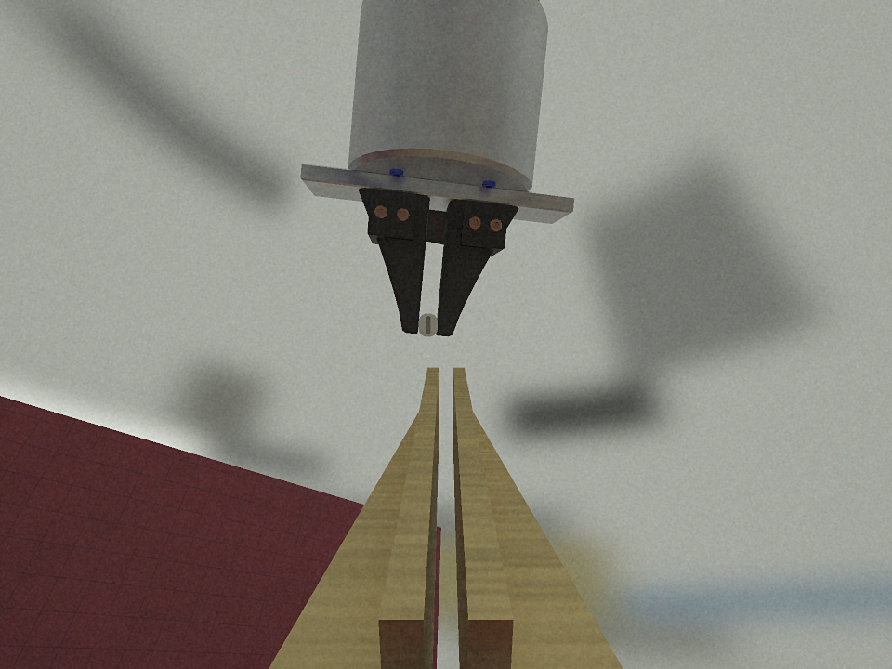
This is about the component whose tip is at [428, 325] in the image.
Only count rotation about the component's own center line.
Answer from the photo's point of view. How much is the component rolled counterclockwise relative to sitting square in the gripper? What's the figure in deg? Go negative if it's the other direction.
5
